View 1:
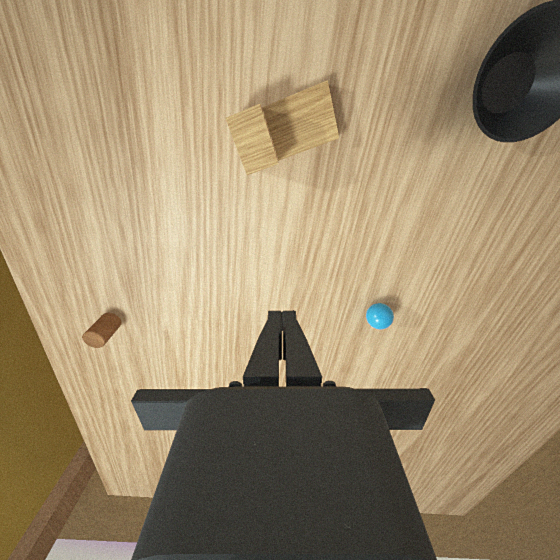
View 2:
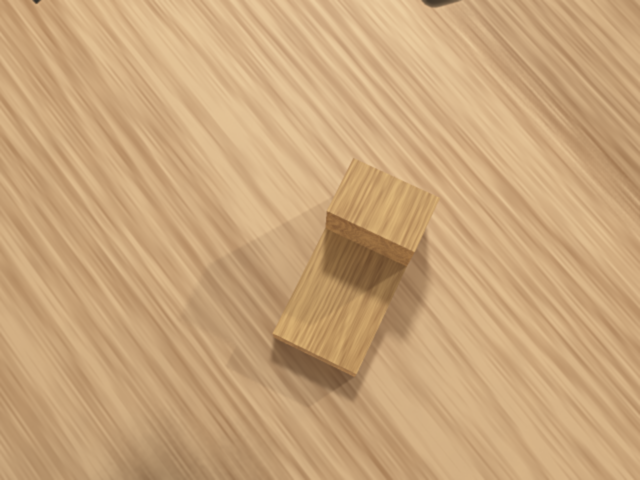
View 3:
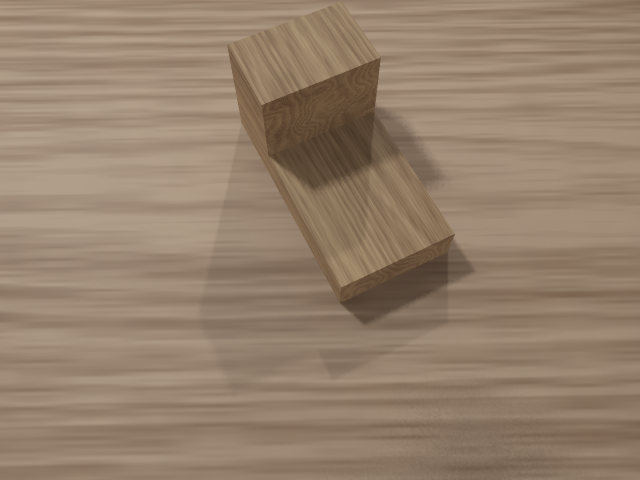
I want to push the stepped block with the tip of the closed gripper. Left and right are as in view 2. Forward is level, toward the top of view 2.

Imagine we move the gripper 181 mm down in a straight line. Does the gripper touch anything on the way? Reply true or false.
false
